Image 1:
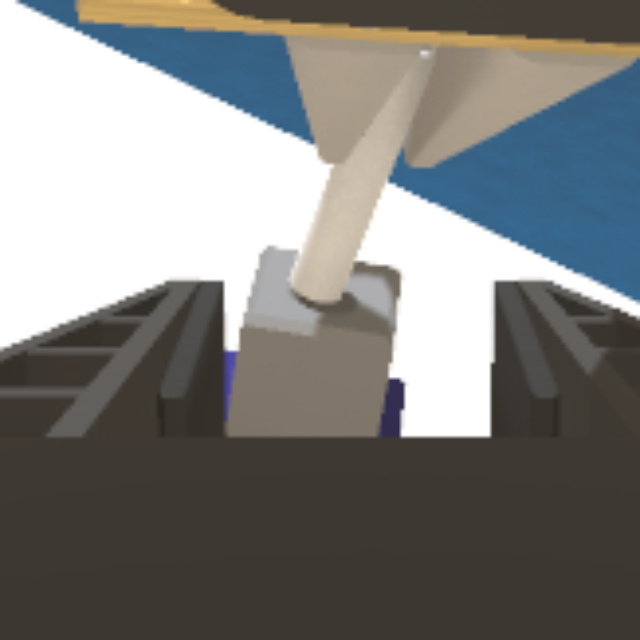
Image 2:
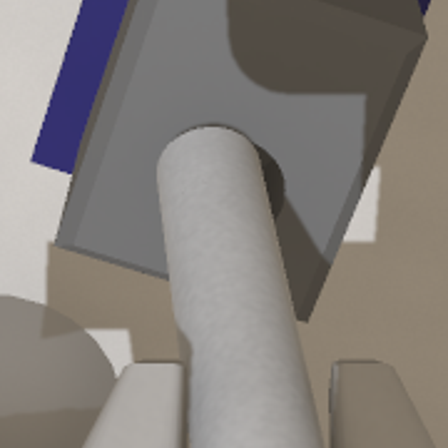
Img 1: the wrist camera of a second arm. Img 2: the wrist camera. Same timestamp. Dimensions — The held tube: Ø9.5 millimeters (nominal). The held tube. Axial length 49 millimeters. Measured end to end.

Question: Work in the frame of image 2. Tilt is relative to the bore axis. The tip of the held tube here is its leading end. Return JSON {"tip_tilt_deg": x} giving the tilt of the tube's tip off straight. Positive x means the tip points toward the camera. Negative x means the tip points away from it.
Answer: {"tip_tilt_deg": 9}

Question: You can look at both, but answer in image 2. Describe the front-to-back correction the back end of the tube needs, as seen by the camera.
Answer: Leaning toward the camera

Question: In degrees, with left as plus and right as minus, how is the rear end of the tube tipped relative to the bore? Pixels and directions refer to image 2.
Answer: -8°

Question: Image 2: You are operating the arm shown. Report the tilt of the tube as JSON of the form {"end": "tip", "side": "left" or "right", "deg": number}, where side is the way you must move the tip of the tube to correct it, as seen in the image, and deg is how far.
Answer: {"end": "tip", "side": "right", "deg": 8}

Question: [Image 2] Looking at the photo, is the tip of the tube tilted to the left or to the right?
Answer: To the left.

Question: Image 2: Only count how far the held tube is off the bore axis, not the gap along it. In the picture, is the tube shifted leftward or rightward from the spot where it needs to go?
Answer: It's shifted leftward.

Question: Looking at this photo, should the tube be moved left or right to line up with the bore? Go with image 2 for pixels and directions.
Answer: It should be moved right.

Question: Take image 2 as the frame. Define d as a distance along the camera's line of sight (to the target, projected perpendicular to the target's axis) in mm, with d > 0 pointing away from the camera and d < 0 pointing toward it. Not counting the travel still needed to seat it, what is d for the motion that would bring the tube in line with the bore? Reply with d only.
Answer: 2.5

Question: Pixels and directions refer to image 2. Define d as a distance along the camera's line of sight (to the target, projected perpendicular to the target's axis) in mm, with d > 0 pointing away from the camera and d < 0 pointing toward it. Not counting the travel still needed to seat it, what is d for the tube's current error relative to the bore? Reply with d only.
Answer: -2.5
